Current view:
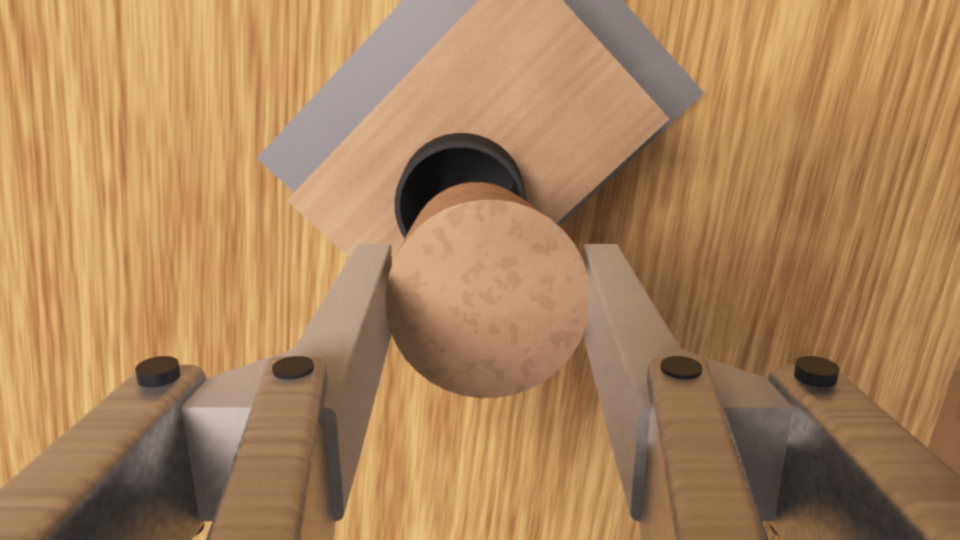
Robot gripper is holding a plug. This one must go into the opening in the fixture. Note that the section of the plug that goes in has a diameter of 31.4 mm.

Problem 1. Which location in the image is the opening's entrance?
(460, 207)
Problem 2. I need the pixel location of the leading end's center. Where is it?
(476, 248)
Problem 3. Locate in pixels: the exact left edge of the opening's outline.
(399, 202)
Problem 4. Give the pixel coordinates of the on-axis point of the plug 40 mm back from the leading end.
(486, 293)
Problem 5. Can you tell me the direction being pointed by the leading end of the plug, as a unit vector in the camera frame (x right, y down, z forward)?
[-0.06, -0.21, 0.98]
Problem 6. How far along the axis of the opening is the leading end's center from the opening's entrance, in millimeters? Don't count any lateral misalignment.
35 mm
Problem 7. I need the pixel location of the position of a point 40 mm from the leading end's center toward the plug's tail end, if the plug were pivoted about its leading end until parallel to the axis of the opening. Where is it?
(473, 321)
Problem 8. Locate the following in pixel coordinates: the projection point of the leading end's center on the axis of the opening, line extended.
(455, 249)
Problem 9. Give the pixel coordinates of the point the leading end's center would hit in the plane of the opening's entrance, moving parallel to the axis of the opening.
(478, 206)
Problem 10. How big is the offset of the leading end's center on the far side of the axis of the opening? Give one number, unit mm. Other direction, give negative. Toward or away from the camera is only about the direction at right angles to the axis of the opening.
-1
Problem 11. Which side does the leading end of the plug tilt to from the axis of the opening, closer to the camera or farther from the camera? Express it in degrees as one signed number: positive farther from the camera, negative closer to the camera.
7
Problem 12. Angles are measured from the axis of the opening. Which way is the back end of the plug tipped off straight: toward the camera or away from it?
The back end is tipped toward the camera.
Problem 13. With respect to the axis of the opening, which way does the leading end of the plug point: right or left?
left
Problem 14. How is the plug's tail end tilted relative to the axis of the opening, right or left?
right
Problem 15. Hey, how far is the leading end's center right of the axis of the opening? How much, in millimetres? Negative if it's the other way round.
5
